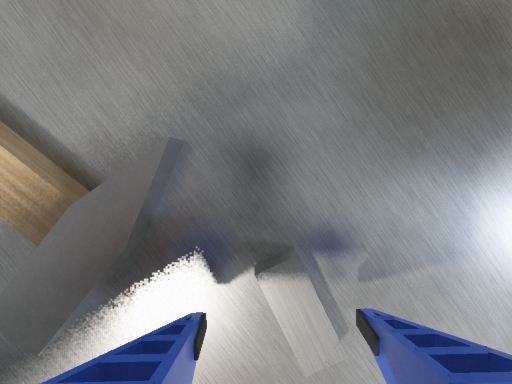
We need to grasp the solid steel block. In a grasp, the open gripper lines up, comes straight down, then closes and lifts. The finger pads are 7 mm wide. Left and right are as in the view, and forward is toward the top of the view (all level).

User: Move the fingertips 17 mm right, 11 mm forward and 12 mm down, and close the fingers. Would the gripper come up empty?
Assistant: No

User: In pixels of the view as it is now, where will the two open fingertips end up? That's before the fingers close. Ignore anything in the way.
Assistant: (247, 283) and (384, 280)

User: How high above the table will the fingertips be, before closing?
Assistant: 12 mm

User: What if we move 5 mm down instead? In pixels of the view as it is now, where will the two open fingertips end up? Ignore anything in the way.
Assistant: (208, 314) and (352, 311)

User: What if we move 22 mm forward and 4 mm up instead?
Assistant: (204, 272) and (360, 268)
